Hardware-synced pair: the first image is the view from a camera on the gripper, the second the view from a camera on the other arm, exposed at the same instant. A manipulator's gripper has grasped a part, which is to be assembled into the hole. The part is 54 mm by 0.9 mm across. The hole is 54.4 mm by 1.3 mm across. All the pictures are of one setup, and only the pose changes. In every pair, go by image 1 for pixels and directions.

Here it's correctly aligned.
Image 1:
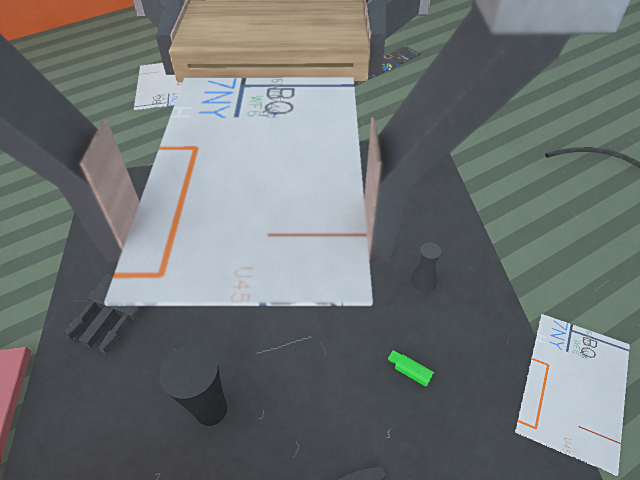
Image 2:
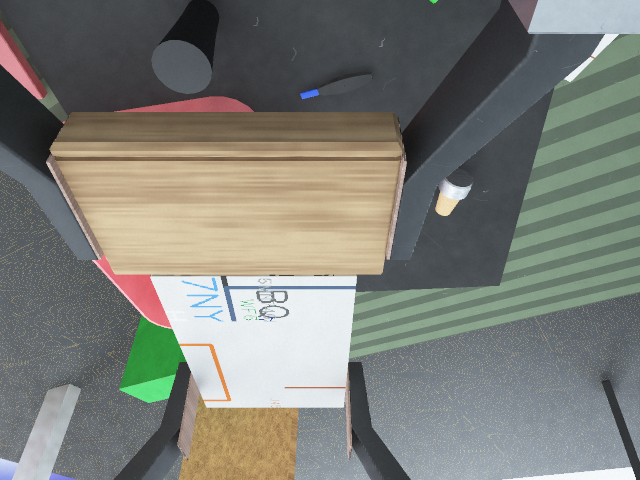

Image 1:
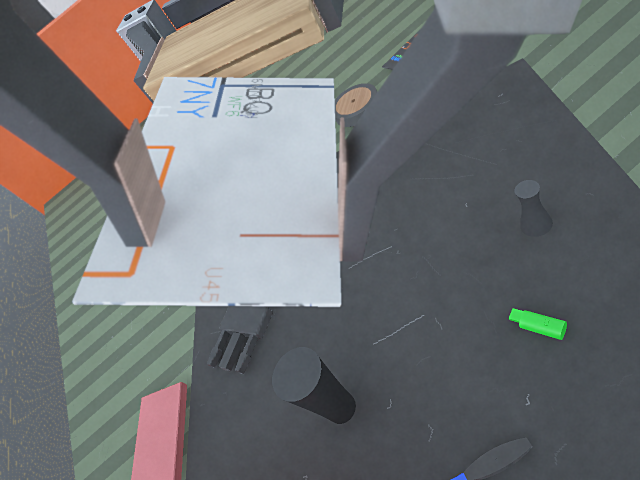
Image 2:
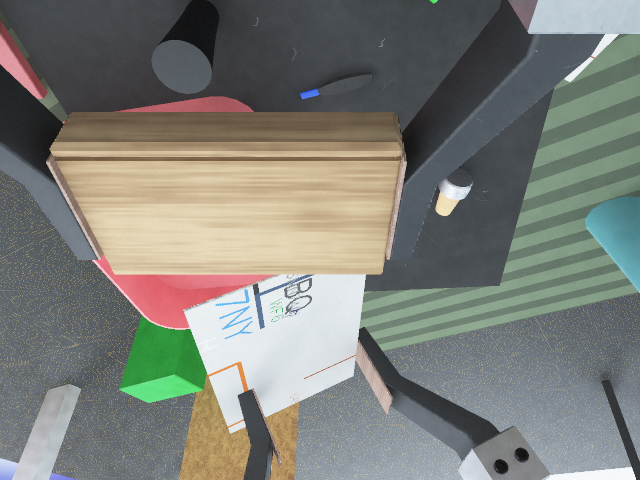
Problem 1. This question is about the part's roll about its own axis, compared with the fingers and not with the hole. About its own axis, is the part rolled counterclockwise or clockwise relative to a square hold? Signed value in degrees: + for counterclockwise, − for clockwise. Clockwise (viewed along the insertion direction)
-1
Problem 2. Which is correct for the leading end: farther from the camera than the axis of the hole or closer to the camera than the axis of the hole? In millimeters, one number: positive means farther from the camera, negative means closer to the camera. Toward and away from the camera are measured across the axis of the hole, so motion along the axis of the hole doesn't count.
-3
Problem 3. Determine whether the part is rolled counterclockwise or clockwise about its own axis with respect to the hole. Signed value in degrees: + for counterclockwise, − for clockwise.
-26
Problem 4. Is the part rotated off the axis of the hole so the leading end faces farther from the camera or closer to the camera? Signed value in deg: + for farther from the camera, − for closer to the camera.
0
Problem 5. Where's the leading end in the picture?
[249, 78]
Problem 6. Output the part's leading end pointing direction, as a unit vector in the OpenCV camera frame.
[0.00, -0.75, 0.66]

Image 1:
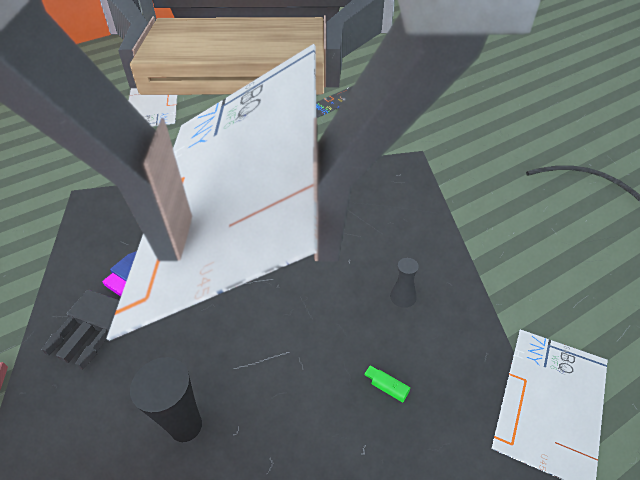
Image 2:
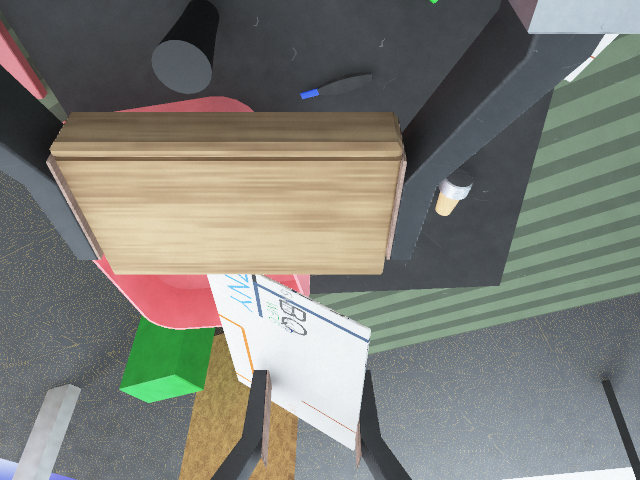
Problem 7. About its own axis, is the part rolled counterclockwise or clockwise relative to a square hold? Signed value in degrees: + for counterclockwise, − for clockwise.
31
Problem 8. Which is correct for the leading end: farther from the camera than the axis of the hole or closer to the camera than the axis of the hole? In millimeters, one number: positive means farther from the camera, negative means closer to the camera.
-4
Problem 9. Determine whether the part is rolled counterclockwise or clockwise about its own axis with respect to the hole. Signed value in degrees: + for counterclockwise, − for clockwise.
31
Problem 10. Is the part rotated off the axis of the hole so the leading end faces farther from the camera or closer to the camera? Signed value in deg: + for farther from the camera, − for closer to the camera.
1
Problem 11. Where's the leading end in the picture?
[244, 88]
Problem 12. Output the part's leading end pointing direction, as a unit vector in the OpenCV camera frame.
[-0.01, -0.71, 0.70]

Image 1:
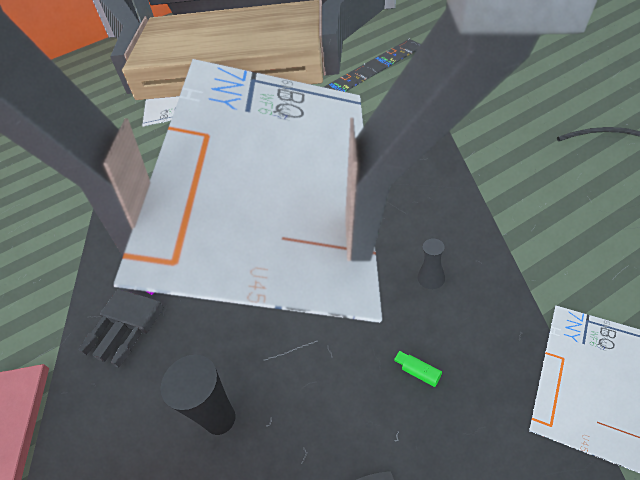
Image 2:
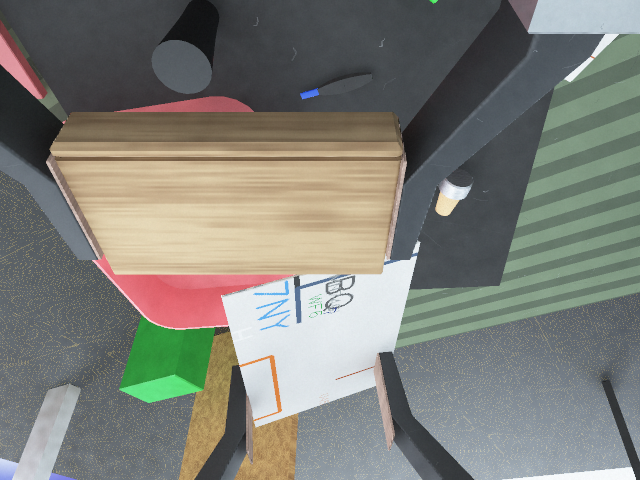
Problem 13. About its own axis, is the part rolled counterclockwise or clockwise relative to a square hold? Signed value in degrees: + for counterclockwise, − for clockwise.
-14
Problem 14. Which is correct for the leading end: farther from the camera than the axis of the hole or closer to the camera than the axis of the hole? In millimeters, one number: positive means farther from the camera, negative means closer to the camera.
-7
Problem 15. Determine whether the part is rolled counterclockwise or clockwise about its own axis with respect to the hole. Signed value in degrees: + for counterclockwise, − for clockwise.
-19
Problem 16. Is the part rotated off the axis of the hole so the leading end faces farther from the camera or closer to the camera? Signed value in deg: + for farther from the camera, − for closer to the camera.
0
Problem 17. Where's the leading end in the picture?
[278, 78]
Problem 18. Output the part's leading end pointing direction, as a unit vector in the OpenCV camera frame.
[0.00, -0.75, 0.66]

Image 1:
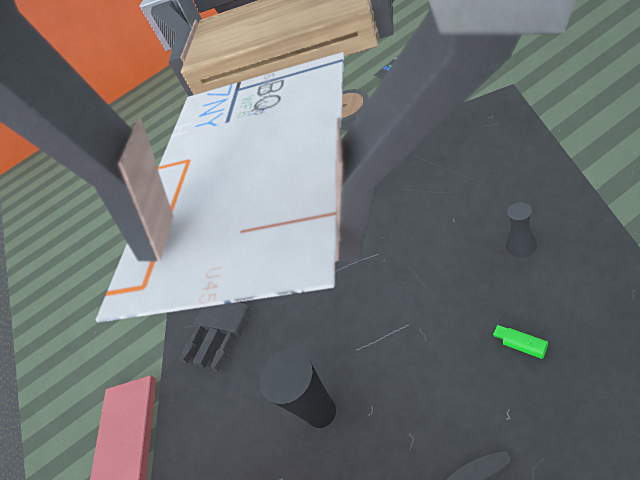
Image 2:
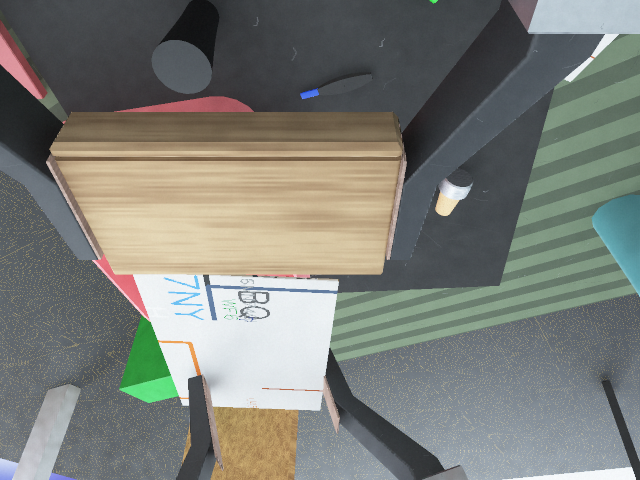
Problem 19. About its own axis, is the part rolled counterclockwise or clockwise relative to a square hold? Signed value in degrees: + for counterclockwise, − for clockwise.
18
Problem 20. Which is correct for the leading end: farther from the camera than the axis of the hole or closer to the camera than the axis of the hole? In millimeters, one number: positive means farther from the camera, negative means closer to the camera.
2
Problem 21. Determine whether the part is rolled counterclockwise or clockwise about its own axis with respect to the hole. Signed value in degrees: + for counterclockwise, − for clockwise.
1
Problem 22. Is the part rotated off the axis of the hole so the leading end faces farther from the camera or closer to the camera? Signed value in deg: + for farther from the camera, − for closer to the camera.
-1
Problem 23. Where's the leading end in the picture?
[262, 76]
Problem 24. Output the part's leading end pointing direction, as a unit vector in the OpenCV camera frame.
[0.06, -0.75, 0.65]

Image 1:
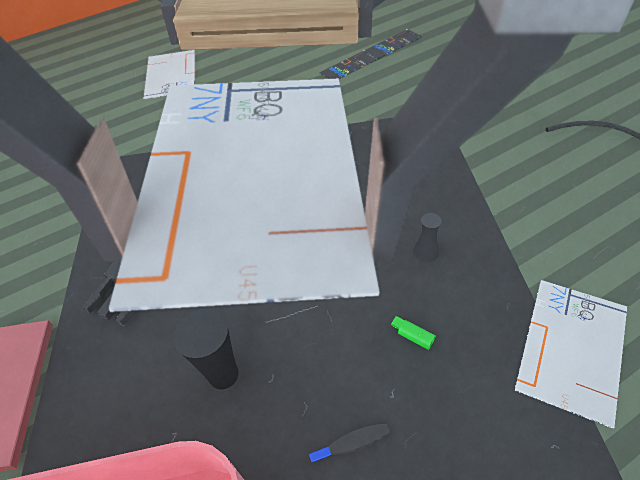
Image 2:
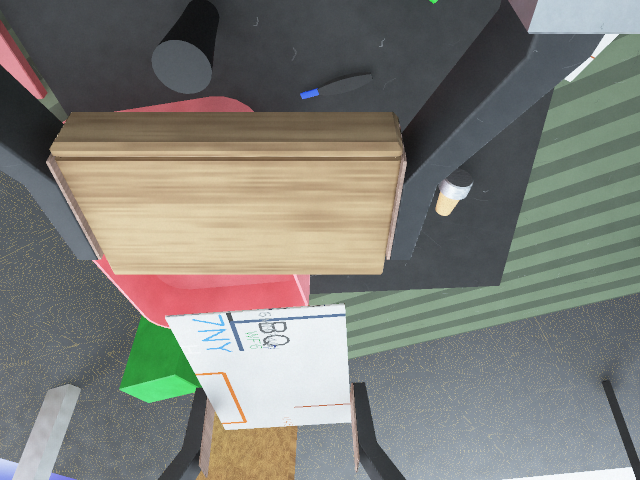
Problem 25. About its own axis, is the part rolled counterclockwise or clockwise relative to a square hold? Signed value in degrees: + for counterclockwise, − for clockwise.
0
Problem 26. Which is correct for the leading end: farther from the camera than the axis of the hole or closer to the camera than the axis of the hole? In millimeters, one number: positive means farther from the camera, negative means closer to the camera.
3
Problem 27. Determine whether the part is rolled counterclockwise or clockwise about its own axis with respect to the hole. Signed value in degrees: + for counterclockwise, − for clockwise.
-2
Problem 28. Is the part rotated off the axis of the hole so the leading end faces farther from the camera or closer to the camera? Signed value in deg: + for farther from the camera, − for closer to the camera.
3
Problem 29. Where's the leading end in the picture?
[254, 83]
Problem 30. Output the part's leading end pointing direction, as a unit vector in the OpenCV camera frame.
[-0.07, -0.73, 0.68]
